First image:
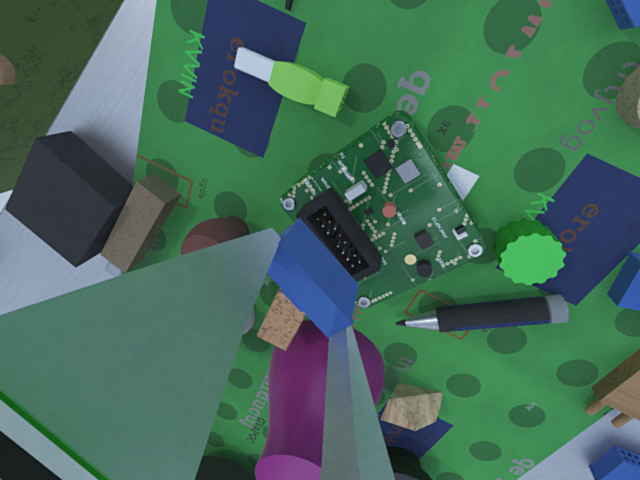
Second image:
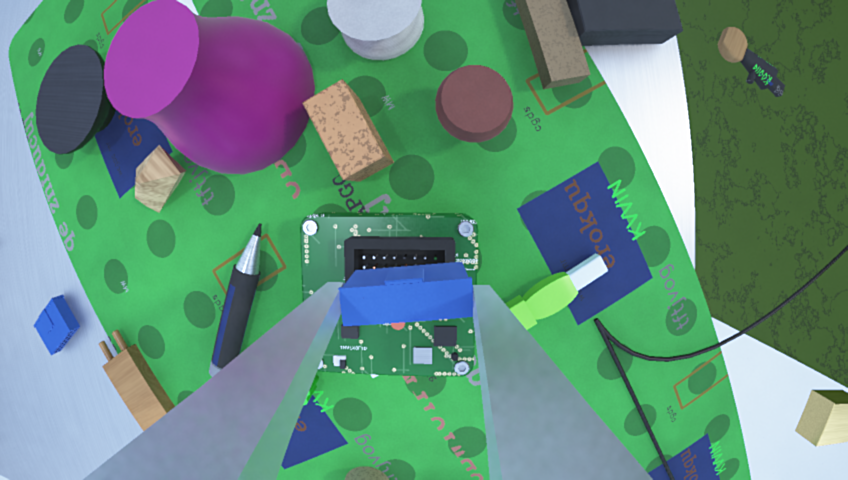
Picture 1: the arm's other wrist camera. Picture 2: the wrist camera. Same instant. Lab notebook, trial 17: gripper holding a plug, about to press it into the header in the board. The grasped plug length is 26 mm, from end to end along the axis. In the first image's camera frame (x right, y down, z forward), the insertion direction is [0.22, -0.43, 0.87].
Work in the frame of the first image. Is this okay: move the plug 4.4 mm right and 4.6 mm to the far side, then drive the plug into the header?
Not yet. Tilt the plug's back end 2° to the far side, pivoting on its leading end. Roll it 5° clockwise, as seen from its back end. Then make that move, and slide it straight in.
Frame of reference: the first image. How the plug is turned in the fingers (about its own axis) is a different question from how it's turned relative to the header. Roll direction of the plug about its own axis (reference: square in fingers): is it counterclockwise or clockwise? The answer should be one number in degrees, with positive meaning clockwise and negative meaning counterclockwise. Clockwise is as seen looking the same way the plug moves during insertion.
-5
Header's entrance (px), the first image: (338, 242)
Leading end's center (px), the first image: (320, 259)
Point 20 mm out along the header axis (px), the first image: (330, 262)
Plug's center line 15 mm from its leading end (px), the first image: (312, 277)
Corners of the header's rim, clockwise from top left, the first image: (306, 217), (325, 205), (370, 266), (350, 276)
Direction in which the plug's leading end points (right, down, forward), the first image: [0.21, -0.40, 0.89]
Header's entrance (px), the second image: (399, 263)
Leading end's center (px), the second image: (409, 281)
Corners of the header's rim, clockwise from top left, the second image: (353, 248), (445, 250), (444, 278), (354, 276)
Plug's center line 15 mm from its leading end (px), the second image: (407, 293)
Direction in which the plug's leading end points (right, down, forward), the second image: [0.01, -0.14, 0.99]
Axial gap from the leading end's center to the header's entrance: 27.8 mm
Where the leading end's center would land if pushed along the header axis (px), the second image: (414, 267)
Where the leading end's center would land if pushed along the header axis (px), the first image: (333, 231)
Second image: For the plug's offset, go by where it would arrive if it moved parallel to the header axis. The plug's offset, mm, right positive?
6.2 mm
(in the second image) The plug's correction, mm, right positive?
-6.2 mm
